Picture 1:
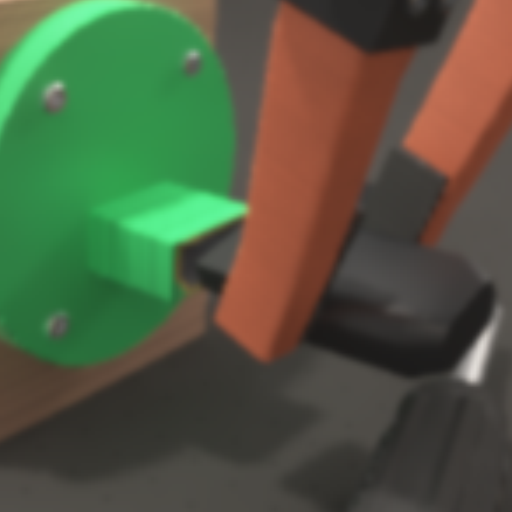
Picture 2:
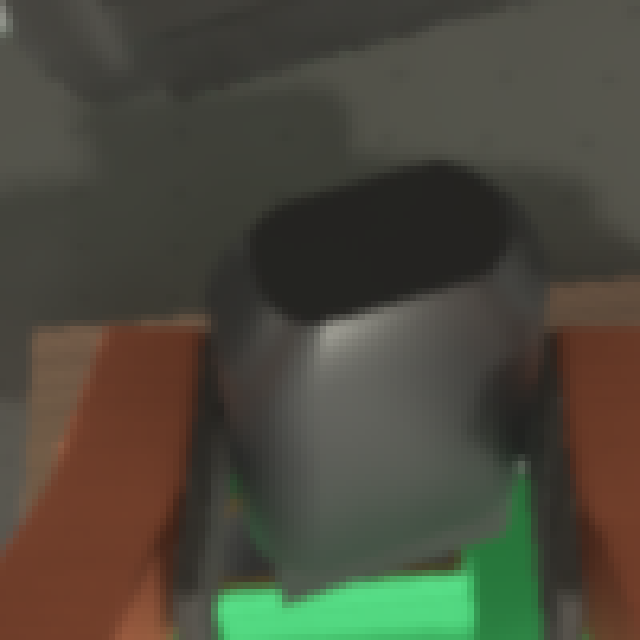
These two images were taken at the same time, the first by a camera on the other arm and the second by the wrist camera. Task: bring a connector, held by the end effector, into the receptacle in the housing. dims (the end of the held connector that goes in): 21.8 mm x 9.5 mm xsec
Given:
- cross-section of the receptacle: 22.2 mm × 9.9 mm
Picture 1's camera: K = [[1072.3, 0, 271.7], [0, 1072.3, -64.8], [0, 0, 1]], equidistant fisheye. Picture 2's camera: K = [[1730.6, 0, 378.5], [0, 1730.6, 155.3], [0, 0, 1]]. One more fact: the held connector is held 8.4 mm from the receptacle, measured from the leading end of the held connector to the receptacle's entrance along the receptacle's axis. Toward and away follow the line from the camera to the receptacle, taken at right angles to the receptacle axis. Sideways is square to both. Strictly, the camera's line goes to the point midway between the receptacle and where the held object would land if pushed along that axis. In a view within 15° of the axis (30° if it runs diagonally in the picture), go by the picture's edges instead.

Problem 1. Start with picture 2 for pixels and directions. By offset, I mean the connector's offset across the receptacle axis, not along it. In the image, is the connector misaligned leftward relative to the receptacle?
No

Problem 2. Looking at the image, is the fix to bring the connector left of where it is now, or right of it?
The fix is to bring it left.

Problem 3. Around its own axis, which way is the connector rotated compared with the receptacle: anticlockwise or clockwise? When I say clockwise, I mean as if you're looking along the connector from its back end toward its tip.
anticlockwise

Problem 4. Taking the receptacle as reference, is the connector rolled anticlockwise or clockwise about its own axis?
anticlockwise

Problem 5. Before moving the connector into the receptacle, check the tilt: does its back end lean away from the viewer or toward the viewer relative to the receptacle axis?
toward

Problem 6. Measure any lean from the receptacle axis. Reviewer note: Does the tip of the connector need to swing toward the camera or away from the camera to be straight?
The tip needs to swing 2° toward the camera.

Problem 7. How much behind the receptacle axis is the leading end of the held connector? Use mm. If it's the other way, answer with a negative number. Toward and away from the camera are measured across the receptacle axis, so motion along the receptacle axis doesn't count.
-5

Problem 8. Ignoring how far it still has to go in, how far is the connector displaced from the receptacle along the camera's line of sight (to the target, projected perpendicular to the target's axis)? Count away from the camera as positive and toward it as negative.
-5 mm

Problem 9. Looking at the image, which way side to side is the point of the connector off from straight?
Left
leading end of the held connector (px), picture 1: (235,252)
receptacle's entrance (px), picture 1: (214,254)
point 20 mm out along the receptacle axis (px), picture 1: (298,281)
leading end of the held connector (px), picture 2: (378,525)
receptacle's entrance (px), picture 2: (335,523)
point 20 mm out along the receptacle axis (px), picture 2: (316,432)
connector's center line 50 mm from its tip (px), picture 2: (378,247)
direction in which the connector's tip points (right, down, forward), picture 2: [0.00, 0.57, 0.82]
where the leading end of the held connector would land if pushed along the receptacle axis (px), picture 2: (384,560)
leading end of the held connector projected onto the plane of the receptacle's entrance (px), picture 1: (200,241)
